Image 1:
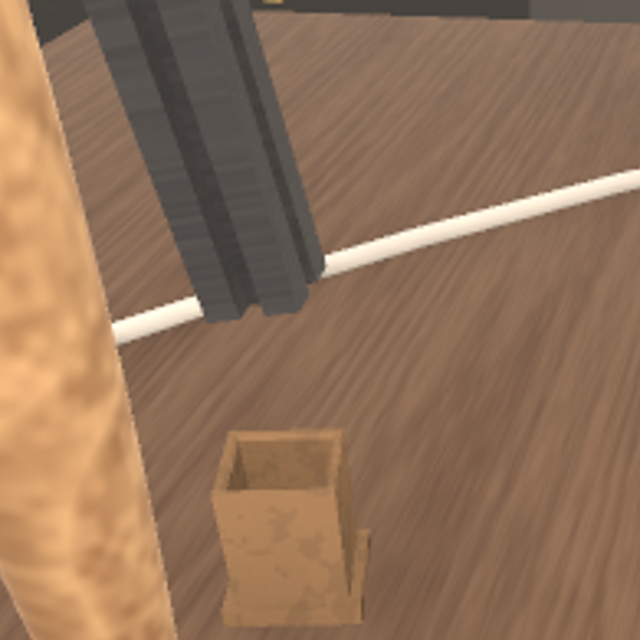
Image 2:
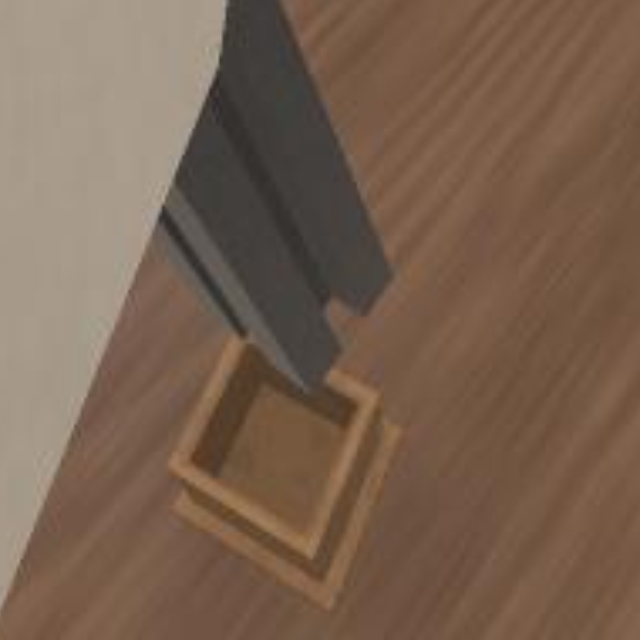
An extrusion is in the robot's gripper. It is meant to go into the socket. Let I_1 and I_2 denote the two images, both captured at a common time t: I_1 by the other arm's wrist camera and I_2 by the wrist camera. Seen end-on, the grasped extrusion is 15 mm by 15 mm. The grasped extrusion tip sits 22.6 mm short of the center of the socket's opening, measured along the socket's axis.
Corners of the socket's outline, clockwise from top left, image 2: (246, 339), (359, 401), (304, 532), (187, 460)
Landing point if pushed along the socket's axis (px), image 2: (311, 355)
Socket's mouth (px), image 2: (274, 430)
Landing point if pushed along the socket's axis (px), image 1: (289, 429)
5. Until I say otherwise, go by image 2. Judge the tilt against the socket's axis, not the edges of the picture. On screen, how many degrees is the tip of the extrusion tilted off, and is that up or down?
5°, down
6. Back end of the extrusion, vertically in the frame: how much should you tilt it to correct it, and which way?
5°, down
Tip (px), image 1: (267, 294)
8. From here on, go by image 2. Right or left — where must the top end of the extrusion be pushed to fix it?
It must be pushed to the right.
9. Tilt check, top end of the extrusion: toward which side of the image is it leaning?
Left
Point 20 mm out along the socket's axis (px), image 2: (256, 384)
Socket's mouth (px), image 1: (279, 461)
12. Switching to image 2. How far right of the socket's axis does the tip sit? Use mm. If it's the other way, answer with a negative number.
5.2
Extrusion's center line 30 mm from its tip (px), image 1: (193, 75)
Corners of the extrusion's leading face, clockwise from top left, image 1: (238, 277), (326, 265), (299, 312), (206, 323)
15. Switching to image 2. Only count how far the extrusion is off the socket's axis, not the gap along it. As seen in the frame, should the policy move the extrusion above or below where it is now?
Below
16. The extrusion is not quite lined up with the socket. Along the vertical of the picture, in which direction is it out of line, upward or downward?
Upward
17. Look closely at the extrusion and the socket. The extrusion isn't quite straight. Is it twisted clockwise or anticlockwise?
clockwise
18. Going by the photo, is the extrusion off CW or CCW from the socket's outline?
It's off 11° CW.
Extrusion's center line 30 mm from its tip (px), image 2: (221, 158)
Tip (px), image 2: (298, 294)
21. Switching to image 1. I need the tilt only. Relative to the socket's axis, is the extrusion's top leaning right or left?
Left
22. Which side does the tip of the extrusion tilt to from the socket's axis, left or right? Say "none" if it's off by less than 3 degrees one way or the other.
Right
